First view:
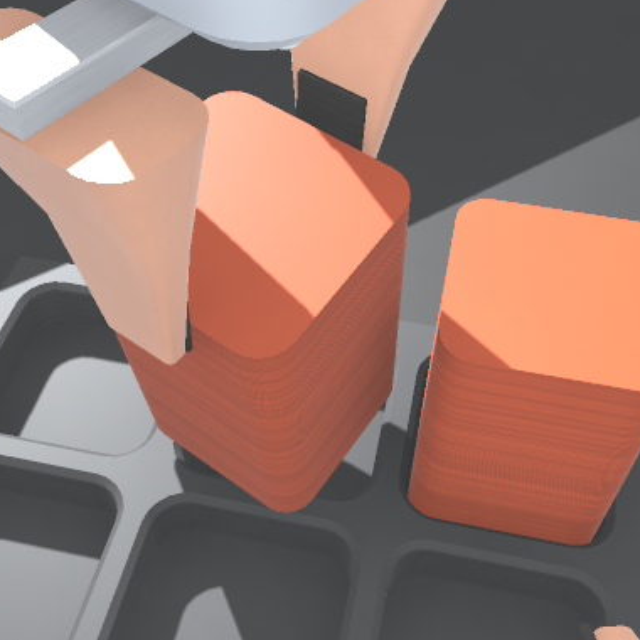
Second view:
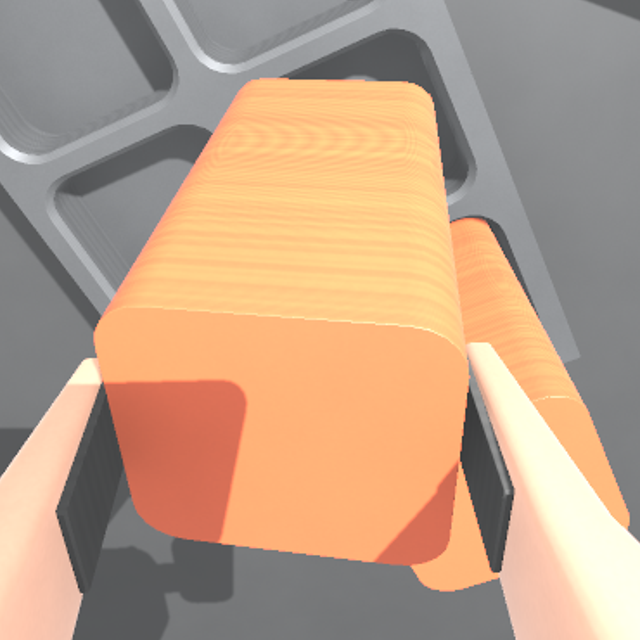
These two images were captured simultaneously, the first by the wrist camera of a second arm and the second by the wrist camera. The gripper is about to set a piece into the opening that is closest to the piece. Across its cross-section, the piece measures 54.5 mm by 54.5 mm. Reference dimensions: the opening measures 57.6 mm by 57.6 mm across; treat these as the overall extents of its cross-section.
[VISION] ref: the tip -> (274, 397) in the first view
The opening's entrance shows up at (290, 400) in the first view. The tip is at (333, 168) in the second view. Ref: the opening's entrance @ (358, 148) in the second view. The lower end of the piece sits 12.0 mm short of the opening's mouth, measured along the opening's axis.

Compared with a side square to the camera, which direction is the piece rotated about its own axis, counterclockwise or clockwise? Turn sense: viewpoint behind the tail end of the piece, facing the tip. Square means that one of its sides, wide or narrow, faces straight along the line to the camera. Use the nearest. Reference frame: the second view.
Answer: Counterclockwise
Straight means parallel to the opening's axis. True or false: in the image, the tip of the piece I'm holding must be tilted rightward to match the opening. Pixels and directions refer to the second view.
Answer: False
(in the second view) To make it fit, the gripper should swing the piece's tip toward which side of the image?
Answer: Left
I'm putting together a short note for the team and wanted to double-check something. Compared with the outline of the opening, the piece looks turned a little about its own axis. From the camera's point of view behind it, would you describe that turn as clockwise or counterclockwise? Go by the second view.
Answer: Clockwise
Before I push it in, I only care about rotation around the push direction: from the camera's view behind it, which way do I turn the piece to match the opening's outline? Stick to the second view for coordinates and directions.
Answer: Counterclockwise
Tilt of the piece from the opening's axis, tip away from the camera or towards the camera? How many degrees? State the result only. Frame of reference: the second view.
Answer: 2° towards
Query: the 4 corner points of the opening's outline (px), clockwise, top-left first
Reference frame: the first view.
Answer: (226, 314), (397, 344), (366, 501), (170, 463)
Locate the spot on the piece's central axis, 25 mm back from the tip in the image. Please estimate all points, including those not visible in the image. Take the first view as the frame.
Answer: (267, 356)
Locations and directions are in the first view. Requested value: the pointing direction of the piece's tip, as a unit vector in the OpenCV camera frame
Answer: [0.02, 0.53, 0.85]
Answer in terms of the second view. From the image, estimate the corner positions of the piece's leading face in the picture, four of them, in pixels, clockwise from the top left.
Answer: (232, 77), (436, 82), (425, 251), (247, 241)
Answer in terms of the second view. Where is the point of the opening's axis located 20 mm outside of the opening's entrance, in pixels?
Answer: (365, 179)
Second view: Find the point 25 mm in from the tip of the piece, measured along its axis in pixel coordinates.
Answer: (324, 219)
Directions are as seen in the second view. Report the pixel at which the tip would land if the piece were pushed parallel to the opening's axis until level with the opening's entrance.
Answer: (331, 150)
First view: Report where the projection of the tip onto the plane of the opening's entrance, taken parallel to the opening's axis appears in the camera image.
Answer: (275, 420)
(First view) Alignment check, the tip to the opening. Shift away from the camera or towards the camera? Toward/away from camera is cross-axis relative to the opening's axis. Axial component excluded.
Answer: Away
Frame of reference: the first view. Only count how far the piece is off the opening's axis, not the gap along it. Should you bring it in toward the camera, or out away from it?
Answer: Out away from it
